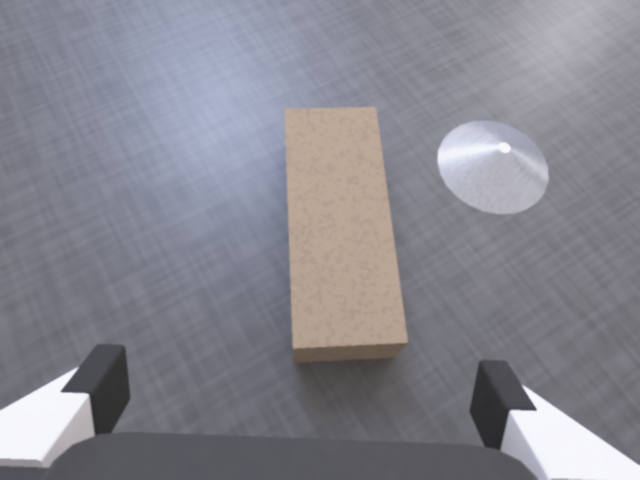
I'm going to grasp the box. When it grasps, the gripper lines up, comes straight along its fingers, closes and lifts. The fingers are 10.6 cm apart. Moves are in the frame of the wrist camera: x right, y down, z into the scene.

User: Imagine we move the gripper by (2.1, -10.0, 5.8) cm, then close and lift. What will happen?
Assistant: The fingers miss it, and close on air.
